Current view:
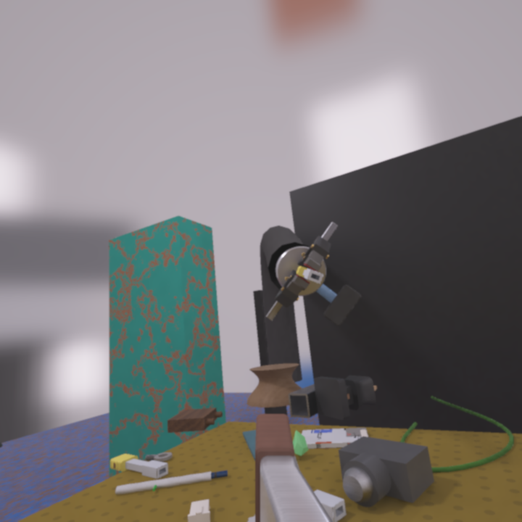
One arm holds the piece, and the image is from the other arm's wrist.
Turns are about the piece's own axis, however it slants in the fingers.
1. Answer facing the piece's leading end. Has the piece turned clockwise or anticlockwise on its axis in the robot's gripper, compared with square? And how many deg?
anticlockwise, 15°
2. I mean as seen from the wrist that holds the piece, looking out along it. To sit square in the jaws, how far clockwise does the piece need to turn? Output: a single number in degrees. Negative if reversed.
-15
